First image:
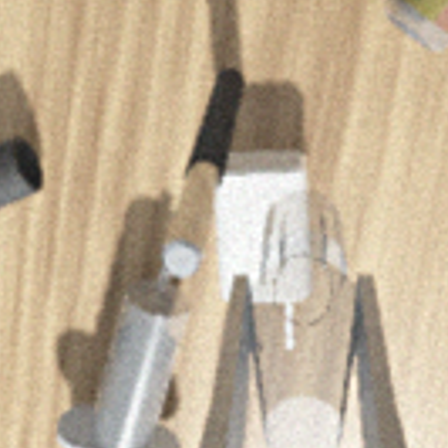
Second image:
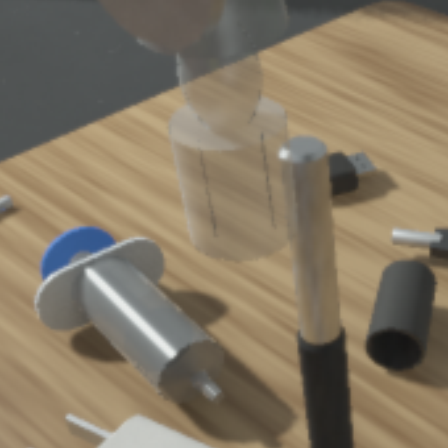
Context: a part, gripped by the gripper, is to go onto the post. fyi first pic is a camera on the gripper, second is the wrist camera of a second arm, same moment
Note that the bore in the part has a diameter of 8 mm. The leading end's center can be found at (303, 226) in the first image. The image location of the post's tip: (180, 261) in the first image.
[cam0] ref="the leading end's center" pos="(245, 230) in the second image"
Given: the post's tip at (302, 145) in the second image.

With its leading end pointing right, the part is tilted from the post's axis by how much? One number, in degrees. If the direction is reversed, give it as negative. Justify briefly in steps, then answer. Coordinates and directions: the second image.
Leading end at (245, 230)
20 mm back along its center line: (224, 99)
If it were straight, that would be at (224, 99)
The difference has a component of 0.0 px left
At about 8.47 px/mm, that's 0.0 / 8.47 = 0.0 mm
Its back end leans asin(0.0 / 20) = 0° that way
So: 0

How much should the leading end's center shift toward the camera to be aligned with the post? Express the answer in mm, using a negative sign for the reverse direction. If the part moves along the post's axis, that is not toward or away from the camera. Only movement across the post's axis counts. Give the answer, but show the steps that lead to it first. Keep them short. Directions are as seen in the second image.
The second image: leading end at (245, 230), post at (302, 145)
The first image: leading end at (303, 226), post at (180, 261)
Let g be the gap along the axis, d the offset away from the second image's camera, and s the offset to the right in the second image
s ≈ -9.7 mm
In the second image it looks -10.9 mm out along the axis: 0.86 g + 0.52 d + 0.02 s = -10.9
In the first image it looks 19.5 mm across the axis (right is positive): -0.53 d - 0.85 s = 19.5
Solving: g = 0.4 mm, d = -21.2 mm
So: -21.2

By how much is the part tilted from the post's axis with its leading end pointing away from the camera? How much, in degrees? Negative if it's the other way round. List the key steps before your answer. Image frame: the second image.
Leading end at (245, 230)
20 mm back along its center line: (224, 99)
If it were straight, that would be at (224, 99)
The difference has a component of 0.0 px toward the camera
At about 3.88 px/mm, that's 0.0 / 3.88 = 0.0 mm
Its back end leans asin(0.0 / 20) = 0° that way
So: 0

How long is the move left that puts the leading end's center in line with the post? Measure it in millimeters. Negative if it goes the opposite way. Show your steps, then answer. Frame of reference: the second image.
Leading end at (245, 230), post at (302, 145)
Gap along the axis ≈ 0.4 mm
Pushed straight on, it lands at (245, 232)
Its miss has a component of 67.2 px left
Scale that way ≈ 6.94 px/mm
Offset = 67.2 / 6.94 = 9.7 mm
So: -9.7

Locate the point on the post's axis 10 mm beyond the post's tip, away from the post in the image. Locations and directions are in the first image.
(173, 287)

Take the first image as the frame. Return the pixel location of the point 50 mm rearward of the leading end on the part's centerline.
(303, 390)

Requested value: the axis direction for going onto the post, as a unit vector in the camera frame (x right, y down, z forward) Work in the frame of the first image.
[0.00, -0.26, 0.97]

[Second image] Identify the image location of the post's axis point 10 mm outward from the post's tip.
(297, 88)

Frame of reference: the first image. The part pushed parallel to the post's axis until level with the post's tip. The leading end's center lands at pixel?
(303, 225)

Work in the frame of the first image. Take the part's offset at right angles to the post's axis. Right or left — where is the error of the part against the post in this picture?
Right

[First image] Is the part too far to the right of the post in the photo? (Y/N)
Y
